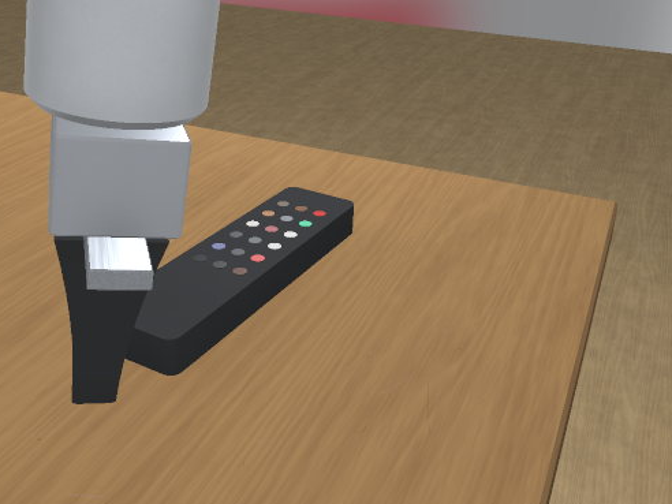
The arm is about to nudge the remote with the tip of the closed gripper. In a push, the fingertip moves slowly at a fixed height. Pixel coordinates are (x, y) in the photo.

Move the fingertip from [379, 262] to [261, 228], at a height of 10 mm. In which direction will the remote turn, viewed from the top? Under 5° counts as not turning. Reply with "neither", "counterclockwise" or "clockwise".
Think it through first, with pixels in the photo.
In the photo, it goes mostly left.
The center of mass is at [242, 265].
The push's line passes above the center of mass.
Pushing left, above the center of mass, turns it counterclockwise.
Answer: counterclockwise
